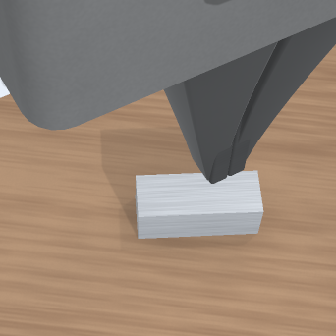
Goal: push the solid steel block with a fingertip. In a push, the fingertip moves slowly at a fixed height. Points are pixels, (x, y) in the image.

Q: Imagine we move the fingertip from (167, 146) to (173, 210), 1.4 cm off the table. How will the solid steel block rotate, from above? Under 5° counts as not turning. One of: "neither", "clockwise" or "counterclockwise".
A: counterclockwise
